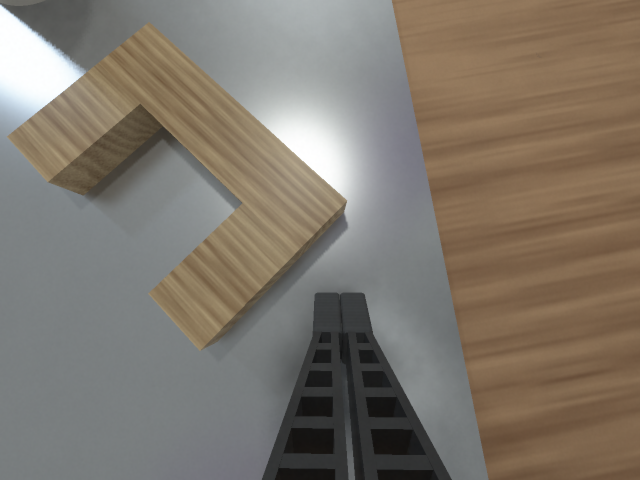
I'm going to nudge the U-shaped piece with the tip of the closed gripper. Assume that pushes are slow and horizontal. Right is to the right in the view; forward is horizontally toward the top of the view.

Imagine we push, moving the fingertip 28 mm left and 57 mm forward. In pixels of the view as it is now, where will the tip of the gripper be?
(273, 170)

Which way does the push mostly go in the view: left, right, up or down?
up

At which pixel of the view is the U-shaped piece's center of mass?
(194, 164)

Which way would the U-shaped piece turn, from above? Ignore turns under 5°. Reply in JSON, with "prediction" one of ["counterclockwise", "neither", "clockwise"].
{"prediction": "counterclockwise"}

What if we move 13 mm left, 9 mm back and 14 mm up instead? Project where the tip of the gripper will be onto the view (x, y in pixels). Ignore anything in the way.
(302, 340)

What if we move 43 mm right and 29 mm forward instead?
(445, 233)
